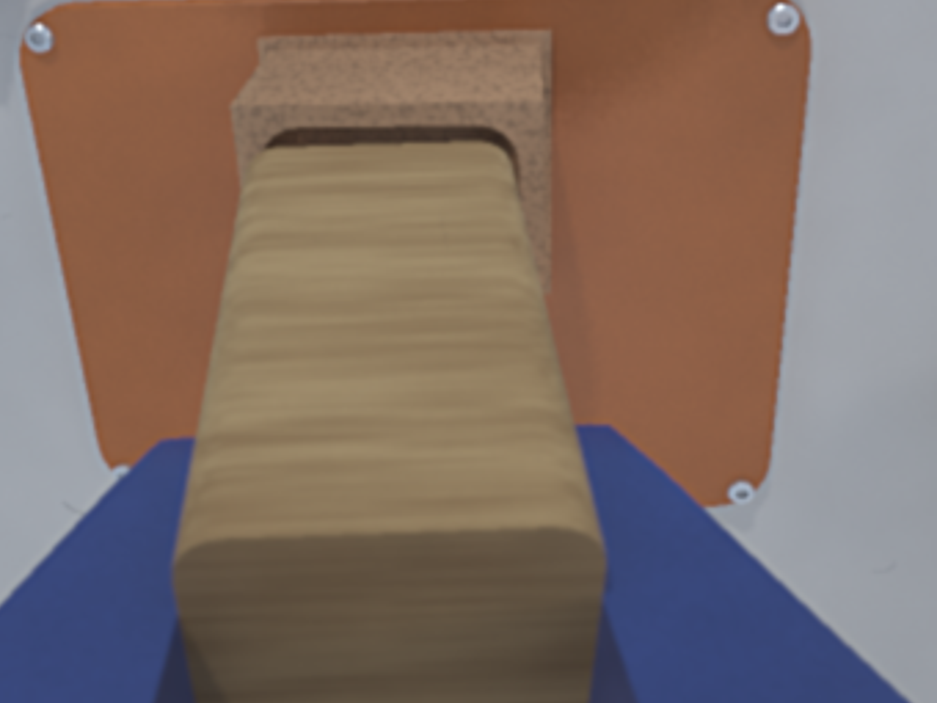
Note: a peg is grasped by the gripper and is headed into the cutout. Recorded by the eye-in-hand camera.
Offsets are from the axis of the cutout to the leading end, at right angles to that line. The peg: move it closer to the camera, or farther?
Farther

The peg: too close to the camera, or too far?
Too close

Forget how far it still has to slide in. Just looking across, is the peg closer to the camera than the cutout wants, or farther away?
closer

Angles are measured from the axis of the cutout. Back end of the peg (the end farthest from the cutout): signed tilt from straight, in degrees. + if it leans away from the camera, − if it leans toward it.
6°

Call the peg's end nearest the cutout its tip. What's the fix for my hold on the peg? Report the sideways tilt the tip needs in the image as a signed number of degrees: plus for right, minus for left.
9°

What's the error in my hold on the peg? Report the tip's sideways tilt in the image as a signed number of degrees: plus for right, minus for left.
-9°

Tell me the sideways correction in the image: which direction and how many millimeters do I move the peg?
Right, 1 mm

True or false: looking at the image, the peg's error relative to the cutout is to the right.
False

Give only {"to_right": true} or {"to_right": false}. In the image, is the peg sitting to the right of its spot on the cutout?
{"to_right": false}

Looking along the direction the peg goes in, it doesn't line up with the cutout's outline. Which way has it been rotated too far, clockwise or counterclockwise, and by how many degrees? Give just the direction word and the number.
clockwise 3

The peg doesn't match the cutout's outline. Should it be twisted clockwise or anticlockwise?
anticlockwise
